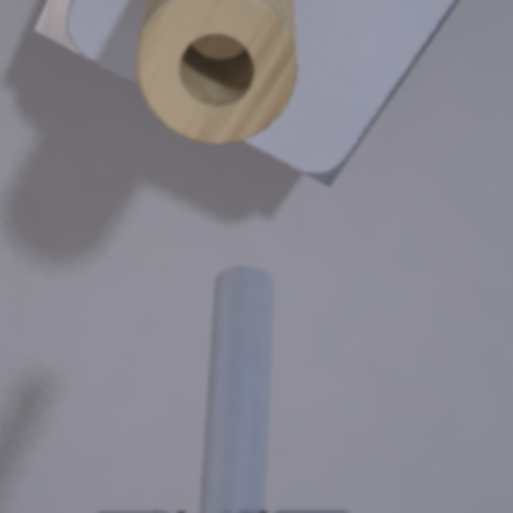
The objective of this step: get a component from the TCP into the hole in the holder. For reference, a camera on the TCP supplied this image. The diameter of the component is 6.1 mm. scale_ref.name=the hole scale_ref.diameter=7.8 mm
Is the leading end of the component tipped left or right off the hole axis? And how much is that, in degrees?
right, 1°
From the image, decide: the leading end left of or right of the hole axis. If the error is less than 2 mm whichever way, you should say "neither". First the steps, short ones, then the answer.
Leading end at x=244, y=284, hole at x=216, y=70
Gap along the axis ≈ 14.6 mm
Pushed straight in, it lands at x=245, y=209
Its miss has a component of 34.6 px right
Scale that way ≈ 9.29 px/mm
Offset = 34.6 / 9.29 = 3.7 mm
Final answer: right
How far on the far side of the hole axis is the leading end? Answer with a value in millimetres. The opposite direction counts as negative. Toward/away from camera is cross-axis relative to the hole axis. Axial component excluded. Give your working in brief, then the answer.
Leading end at x=244, y=284, hole at x=216, y=70
Gap along the axis ≈ 14.6 mm
Pushed straight in, it lands at x=245, y=209
Its miss has a component of 137.1 px away from the camera
Scale that way ≈ 8.58 px/mm
Offset = 137.1 / 8.58 = 16.0 mm
Final answer: 16.0
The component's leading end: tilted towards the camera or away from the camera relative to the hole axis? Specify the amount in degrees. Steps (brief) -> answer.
Leading end at x=244, y=284
20 mm back along its center line: x=235, y=454
If it were straight, that would be at x=241, y=410
The difference has a component of 51.3 px away from the camera
At about 8.04 px/mm, that's 51.3 / 8.04 = 6.4 mm
Its back end leans asin(6.4 / 20) = 19° that way, so its leading end points towards the camera
Final answer: towards, 19°
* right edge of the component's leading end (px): x=273, y=285
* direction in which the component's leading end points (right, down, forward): [0.04, -0.89, 0.46]
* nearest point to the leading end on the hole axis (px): x=212, y=139
